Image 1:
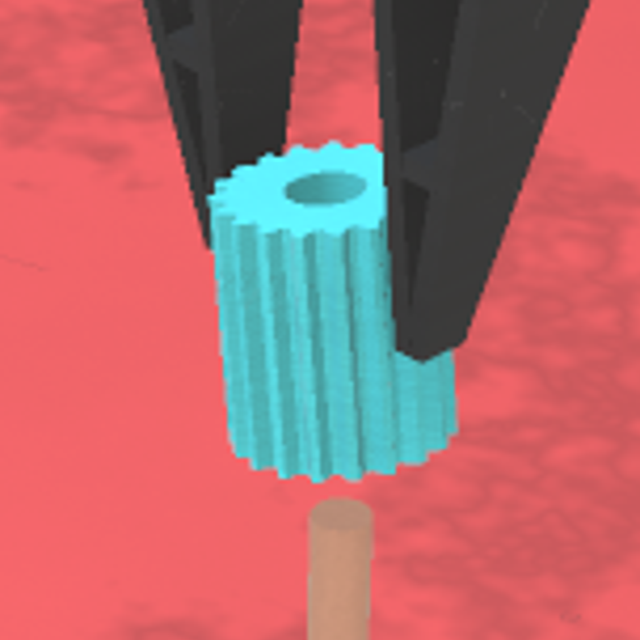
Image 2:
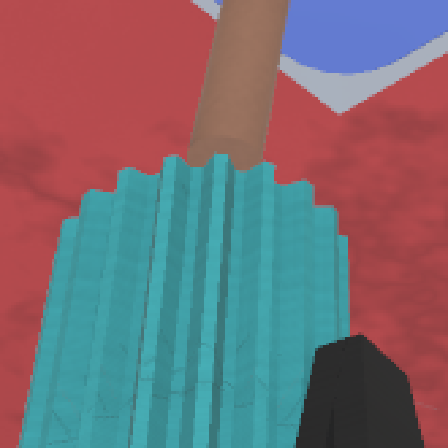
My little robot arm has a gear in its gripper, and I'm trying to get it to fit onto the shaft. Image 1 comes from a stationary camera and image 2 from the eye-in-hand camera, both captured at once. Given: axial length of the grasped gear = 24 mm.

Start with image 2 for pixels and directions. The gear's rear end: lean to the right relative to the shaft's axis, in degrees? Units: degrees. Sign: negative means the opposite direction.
5

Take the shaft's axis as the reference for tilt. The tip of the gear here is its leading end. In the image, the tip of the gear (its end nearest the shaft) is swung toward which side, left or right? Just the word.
left

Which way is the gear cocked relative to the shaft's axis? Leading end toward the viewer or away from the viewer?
away

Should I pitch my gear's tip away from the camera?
No.
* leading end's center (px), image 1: (343, 431)
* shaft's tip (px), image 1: (341, 514)
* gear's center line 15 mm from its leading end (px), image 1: (332, 280)
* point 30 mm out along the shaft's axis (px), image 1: (351, 225)
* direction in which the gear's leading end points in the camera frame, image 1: [0.13, 0.88, 0.45]
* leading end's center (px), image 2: (203, 255)
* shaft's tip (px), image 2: (224, 160)
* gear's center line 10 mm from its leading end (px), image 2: (194, 374)
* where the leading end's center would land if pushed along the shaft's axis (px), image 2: (223, 159)
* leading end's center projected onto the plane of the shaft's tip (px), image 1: (340, 515)

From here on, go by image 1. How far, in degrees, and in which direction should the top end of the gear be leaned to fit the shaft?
6° to the right
